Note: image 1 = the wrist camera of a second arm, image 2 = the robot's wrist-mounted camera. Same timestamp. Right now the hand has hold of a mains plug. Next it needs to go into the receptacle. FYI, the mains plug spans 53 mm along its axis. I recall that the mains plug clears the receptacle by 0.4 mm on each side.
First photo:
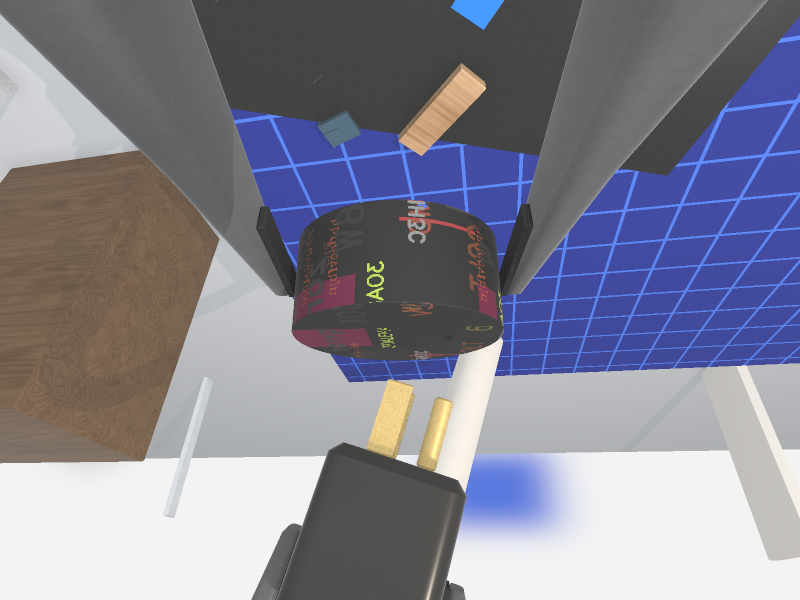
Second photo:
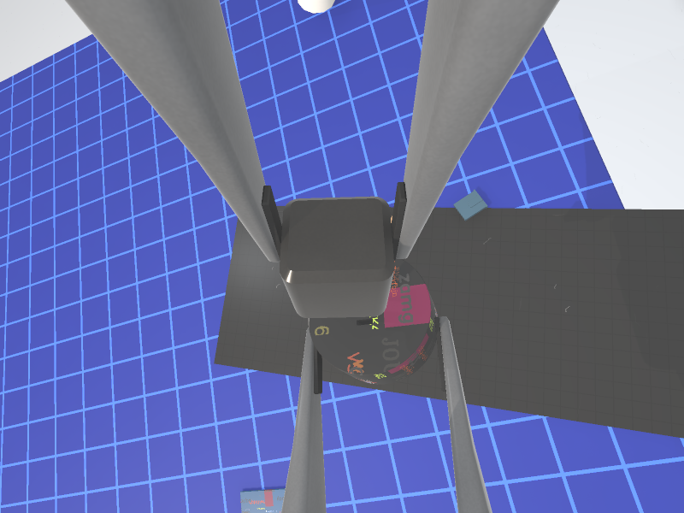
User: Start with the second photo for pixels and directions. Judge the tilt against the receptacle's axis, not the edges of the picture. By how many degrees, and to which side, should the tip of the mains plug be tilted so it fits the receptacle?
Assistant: 18° to the right

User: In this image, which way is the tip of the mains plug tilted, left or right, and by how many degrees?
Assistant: Left, 18 degrees

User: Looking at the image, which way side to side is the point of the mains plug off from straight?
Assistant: Left
